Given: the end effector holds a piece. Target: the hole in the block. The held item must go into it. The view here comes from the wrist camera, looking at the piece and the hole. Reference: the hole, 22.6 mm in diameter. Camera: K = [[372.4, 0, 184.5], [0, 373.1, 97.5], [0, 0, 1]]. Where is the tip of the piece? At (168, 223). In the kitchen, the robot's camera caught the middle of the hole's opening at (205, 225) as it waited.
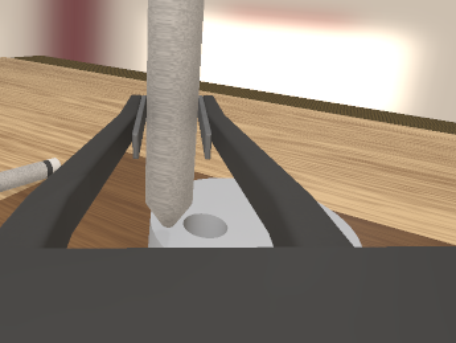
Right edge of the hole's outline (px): (227, 227)
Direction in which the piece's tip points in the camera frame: [-0.04, 0.95, 0.31]
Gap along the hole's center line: 3.0 mm
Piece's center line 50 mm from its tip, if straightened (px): (177, 124)
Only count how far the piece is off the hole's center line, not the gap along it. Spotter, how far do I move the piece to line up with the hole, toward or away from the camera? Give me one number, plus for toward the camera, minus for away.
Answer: -7.4 mm
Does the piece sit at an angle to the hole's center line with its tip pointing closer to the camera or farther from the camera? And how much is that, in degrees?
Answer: Farther, 6.3 degrees
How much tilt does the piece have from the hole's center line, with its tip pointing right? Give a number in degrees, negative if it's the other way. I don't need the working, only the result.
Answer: 2.3
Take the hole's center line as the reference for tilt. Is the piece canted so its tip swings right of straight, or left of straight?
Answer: Right
